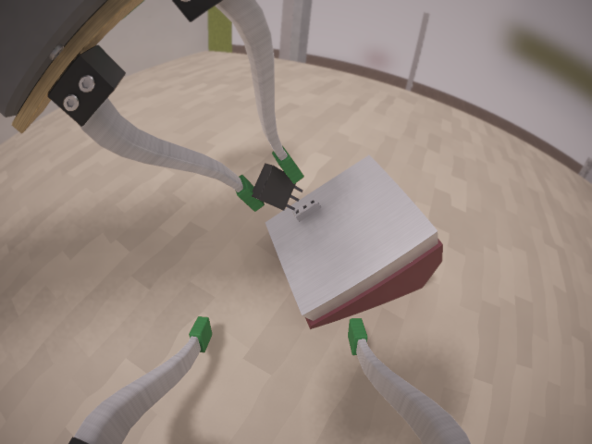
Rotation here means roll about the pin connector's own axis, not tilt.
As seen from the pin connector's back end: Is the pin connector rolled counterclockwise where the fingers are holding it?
yes
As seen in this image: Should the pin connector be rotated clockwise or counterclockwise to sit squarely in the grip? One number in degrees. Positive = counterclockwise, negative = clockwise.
-30
